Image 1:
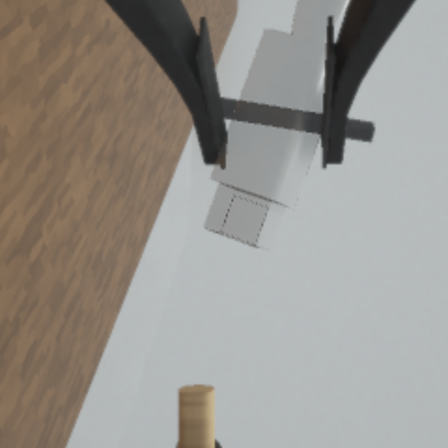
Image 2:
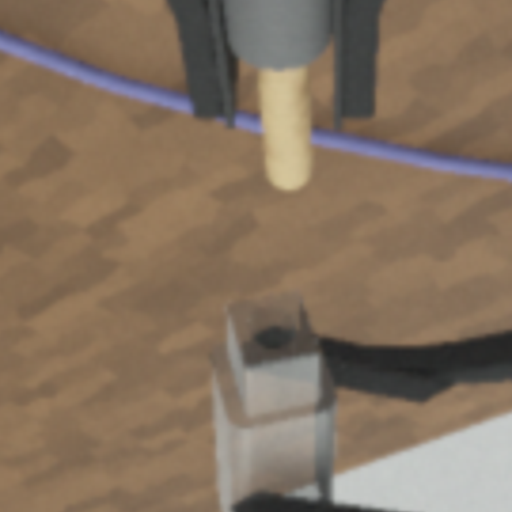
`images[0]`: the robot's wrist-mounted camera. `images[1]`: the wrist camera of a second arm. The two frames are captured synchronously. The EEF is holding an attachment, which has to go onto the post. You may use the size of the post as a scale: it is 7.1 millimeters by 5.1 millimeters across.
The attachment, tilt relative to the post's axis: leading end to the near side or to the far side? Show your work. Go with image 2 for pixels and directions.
Leading end at [272, 326]
30 mm back along its center line: [273, 467]
If it were straight, that would be at [281, 405]
The difference has a component of 65.0 px to the near side
At about 6.52 px/mm, that's 65.0 / 6.52 = 10.0 mm
Its rear end leans asin(10.0 / 30) = 19° that way, so its leading end points to the far side
=> Far side
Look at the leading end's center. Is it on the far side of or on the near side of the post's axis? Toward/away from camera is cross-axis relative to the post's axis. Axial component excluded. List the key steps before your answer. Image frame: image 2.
Image 2: leading end at [272, 326], post at [289, 162]
Image 1: leading end at [237, 239], post at [196, 389]
Let g be the gap along the axis, d the offset away from image 2's camera, and s the offset to the right in image 2
s ≈ -3.8 mm
In image 2 it looks 21.4 mm out along the axis: 0.52 g - 0.85 d - 0.02 s = 21.4
In image 1 it looks 28.0 mm out along the axis: 0.96 g + 0.08 d - 0.28 s = 28.0
Solving: g = 28.7 mm, d = -7.5 mm
=> Near side
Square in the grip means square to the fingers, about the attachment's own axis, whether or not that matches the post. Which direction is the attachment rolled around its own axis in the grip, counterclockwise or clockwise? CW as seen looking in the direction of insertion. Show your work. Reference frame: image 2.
Across its leading end, its midline runs from [234, 334] to [309, 319]
Square in the fingers, that would run from [233, 326] to [311, 327]
So it's rolled about 16° clockwise
=> Clockwise
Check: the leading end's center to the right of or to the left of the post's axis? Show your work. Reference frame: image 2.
Leading end at [272, 326], post at [289, 162]
Gap along the axis ≈ 28.7 mm
Pushed straight on, it lands at [260, 222]
Its miss has a component of 34.0 px left
Scale that way ≈ 9.01 px/mm
Offset = 34.0 / 9.01 = 3.8 mm
=> Left
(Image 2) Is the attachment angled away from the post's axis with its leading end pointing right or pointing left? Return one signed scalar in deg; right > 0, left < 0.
4
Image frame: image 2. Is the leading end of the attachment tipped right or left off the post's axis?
Right
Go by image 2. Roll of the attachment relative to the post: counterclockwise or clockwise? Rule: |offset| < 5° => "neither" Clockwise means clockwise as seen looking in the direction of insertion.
Clockwise
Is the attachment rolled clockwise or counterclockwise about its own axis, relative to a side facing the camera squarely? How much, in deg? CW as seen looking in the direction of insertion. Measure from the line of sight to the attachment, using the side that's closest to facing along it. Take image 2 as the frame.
Clockwise, 13°
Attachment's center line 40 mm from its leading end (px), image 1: [303, 56]
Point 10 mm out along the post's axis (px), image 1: [196, 336]
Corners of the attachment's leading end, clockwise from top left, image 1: [201, 227], [221, 232], [271, 250], [255, 248]
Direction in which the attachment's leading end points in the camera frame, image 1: [-0.33, 0.94, -0.07]
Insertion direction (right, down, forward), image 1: [0.01, 1.00, -0.04]
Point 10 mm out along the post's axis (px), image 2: [292, 205]
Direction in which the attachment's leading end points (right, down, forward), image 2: [0.03, -0.79, -0.62]
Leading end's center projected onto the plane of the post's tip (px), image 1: [237, 384]
